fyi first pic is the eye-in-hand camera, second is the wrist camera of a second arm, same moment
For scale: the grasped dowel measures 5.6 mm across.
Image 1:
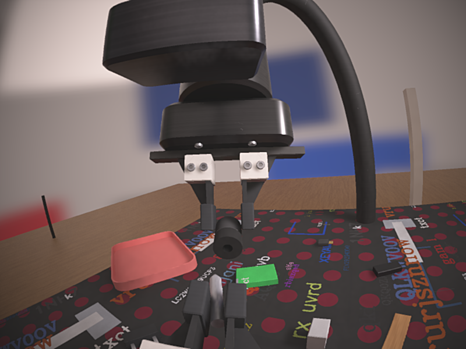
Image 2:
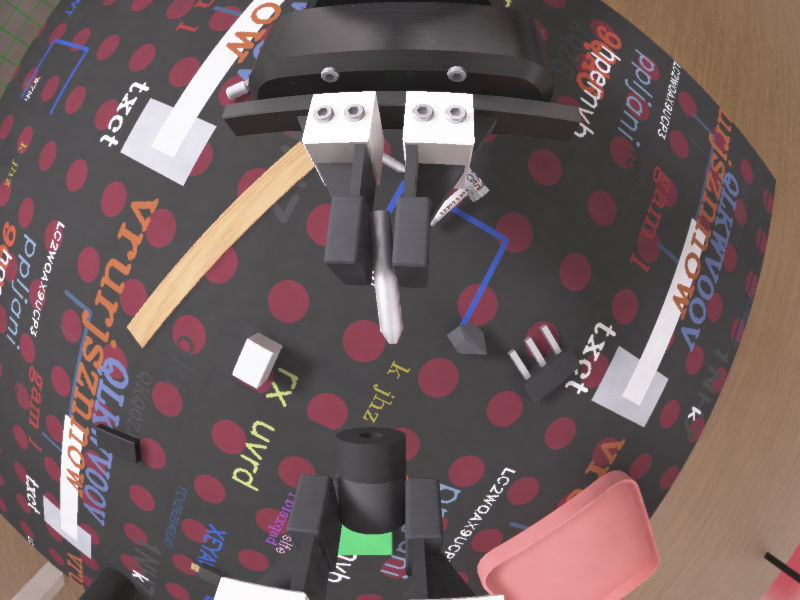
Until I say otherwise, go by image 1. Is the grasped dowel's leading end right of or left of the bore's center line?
left
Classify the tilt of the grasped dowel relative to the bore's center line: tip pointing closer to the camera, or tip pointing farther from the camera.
farther
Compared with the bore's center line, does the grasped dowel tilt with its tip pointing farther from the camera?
yes
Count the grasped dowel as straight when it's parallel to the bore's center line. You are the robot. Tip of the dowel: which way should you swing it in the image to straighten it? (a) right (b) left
a
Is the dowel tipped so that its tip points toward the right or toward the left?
Its tip points toward the left.
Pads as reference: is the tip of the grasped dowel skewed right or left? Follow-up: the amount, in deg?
left, 9.3°
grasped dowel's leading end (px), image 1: (215, 276)
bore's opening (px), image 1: (227, 248)
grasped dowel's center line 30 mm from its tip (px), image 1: (218, 320)
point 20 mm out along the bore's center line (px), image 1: (226, 272)
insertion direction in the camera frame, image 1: [-0.01, -0.31, 0.95]
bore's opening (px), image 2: (371, 435)
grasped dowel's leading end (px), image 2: (393, 343)
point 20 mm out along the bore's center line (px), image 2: (370, 355)
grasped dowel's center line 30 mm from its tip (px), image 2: (379, 220)
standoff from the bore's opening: 23 mm
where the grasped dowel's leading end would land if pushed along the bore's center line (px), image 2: (393, 435)
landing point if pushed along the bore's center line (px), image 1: (218, 248)
